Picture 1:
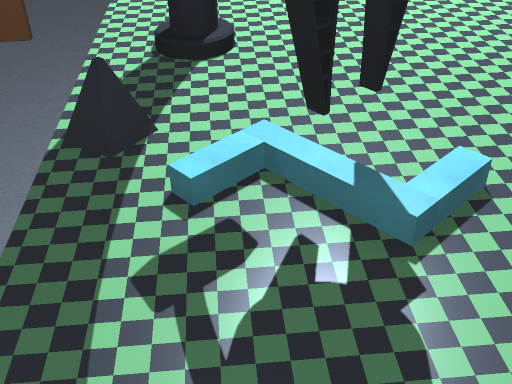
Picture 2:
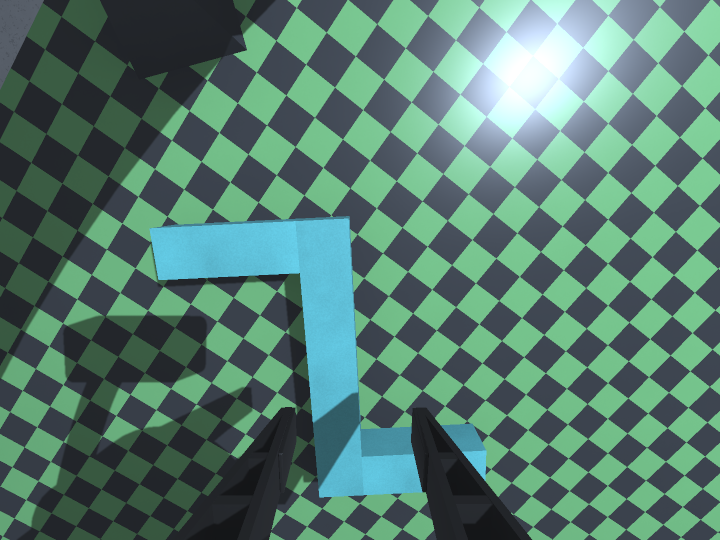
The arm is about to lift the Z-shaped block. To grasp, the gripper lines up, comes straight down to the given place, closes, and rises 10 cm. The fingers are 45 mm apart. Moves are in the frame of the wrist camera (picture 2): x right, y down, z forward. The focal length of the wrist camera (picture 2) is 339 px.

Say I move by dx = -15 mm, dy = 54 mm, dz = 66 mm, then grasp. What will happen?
A finger hits the Z-shaped block on the way in.

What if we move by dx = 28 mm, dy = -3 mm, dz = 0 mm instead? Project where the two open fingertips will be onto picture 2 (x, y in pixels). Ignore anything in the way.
[367, 415] and [482, 415]

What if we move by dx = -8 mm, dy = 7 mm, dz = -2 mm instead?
[275, 444] and [391, 445]

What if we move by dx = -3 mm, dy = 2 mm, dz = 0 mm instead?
[288, 429] and [403, 429]

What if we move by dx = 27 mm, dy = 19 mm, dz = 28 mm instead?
[365, 436] and [460, 436]

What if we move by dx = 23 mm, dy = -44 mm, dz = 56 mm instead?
[356, 299] and [437, 299]

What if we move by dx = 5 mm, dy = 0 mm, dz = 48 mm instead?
[323, 383] and [408, 383]

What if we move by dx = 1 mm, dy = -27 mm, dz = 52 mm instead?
[316, 331] and [399, 332]

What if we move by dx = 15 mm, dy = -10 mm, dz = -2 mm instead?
[335, 400] and [452, 400]
